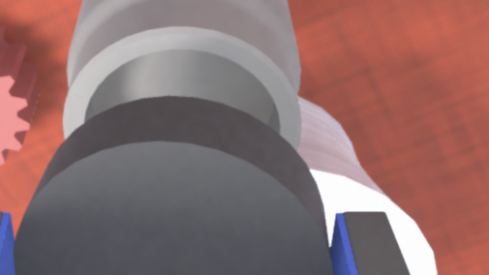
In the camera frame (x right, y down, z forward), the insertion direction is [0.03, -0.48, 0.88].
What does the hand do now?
Tilt the grasped lid's tail end 4° right and 8° farther from the camera, pivoting on its leading end. Shift the grasped lid 3.3 mm closer to the camera. Then slide it straight on.
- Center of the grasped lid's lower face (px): (179, 225)
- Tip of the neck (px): (181, 133)
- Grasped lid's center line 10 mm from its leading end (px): (173, 261)
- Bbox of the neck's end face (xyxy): [67, 33, 297, 219]
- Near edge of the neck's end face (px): (184, 33)
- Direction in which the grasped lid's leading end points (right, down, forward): [0.10, -0.34, 0.93]
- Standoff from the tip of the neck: 22.4 mm
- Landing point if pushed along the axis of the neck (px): (181, 146)
